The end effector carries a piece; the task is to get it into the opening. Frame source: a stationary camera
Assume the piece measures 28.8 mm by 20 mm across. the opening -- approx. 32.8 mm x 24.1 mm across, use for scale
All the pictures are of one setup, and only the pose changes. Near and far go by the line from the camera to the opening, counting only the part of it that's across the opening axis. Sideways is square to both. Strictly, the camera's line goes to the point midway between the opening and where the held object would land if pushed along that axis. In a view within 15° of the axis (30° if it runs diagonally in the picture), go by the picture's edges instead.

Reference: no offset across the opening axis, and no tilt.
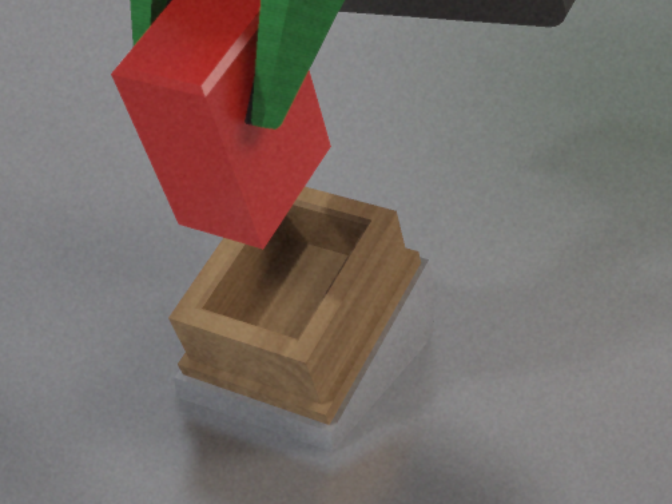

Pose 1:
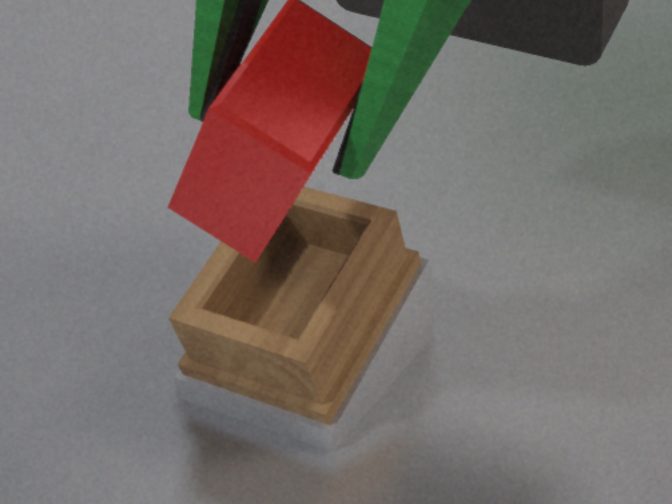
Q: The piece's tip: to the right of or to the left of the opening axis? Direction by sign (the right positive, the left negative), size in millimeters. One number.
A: -2

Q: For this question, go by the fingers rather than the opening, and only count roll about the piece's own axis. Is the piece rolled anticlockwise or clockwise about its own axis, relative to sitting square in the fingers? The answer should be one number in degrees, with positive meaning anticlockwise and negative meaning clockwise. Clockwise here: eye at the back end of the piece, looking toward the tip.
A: 0

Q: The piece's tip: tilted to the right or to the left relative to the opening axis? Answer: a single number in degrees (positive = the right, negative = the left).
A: -21

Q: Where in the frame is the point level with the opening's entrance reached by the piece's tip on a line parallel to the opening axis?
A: [279, 270]

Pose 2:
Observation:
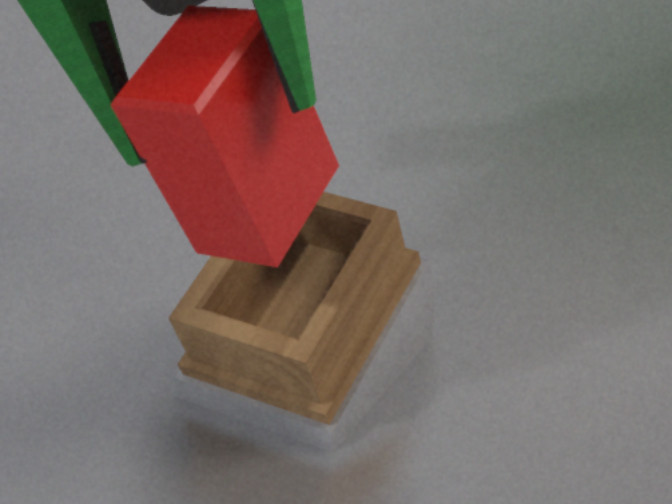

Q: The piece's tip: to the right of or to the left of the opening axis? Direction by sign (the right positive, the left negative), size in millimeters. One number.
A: 1

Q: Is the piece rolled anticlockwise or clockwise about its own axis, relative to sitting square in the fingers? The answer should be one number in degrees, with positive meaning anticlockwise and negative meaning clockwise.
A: -30

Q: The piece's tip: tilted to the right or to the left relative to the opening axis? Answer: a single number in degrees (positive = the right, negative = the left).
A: 5

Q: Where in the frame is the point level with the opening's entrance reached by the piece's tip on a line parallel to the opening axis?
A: [288, 262]

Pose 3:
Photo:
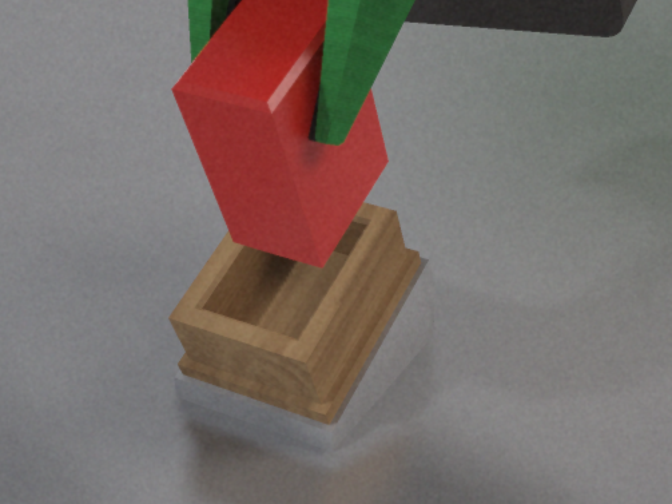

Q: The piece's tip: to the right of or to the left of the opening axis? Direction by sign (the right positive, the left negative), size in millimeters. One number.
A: 10

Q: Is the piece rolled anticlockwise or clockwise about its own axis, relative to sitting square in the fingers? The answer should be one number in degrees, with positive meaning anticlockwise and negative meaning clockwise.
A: 0

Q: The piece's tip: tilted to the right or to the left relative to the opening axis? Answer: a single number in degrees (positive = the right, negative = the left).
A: 0

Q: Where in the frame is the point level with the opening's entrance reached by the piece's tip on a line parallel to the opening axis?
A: [338, 285]

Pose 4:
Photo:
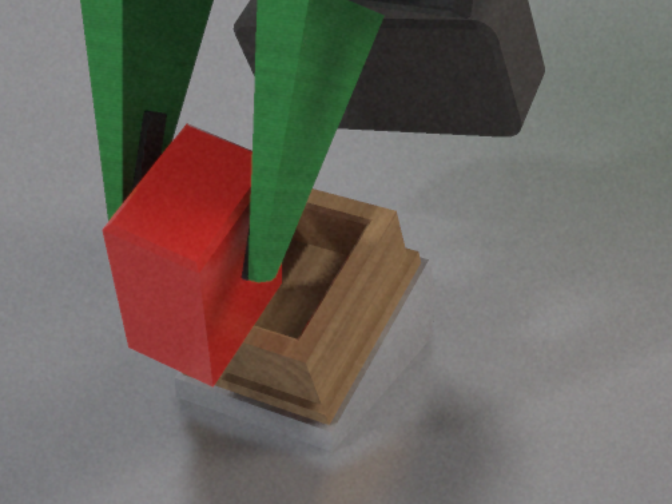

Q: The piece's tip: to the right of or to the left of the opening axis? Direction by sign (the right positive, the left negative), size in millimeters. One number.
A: -20

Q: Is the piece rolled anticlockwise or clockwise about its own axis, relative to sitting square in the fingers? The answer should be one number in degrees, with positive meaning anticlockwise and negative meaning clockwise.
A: -5

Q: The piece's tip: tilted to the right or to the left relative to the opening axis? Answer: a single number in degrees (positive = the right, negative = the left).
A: -10

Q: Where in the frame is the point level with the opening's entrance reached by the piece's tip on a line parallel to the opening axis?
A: [210, 324]

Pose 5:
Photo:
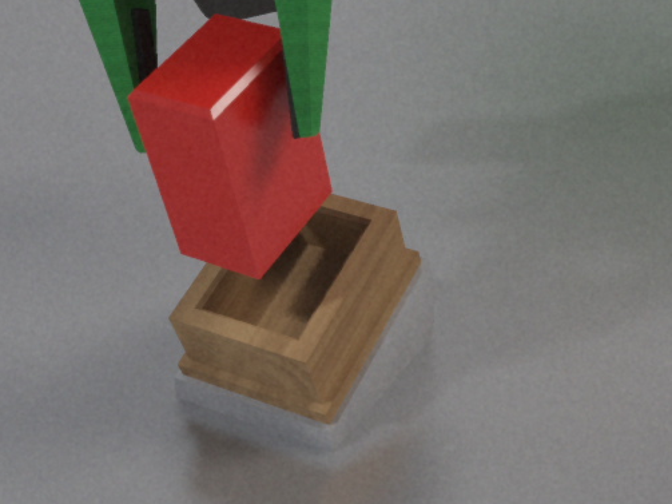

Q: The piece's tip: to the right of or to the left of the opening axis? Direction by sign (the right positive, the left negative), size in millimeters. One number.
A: -2

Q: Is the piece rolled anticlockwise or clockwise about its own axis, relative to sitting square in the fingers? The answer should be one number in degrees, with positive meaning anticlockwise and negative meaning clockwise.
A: -24

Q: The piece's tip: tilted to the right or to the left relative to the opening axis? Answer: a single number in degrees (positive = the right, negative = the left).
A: -4

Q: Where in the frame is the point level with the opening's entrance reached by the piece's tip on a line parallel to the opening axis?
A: [271, 259]

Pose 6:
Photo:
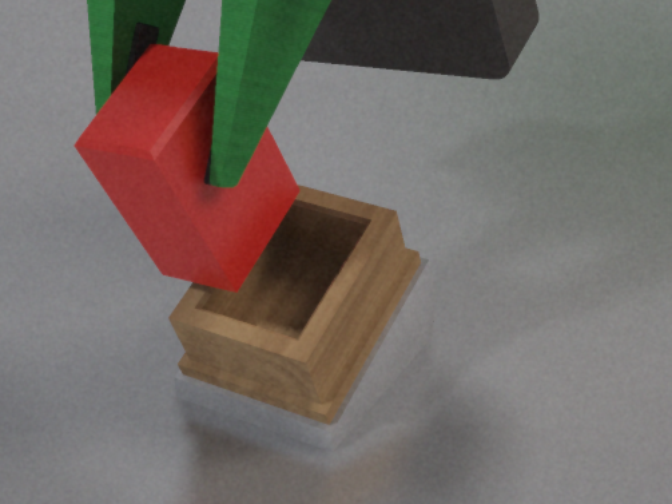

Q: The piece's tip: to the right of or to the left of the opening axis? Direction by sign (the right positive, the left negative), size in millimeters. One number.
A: -8

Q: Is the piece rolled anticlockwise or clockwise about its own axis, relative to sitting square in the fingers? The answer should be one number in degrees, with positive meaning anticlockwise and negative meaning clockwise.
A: 0

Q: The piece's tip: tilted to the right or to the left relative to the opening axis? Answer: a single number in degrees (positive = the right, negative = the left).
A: 6

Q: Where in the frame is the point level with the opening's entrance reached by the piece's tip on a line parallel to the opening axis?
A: [240, 251]

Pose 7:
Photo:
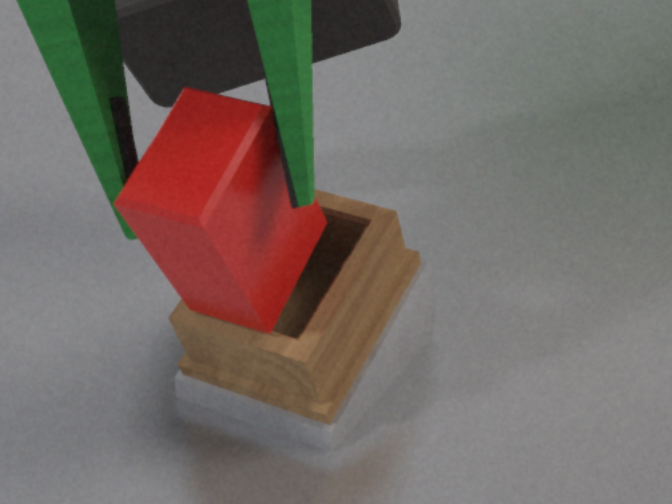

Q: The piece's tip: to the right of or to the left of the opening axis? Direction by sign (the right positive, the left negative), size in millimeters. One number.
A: -5

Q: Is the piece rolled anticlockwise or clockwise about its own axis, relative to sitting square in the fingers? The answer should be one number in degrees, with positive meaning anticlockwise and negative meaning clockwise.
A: -30

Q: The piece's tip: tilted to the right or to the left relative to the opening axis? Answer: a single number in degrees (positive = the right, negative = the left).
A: 5

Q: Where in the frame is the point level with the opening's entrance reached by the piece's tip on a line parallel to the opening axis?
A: [263, 274]
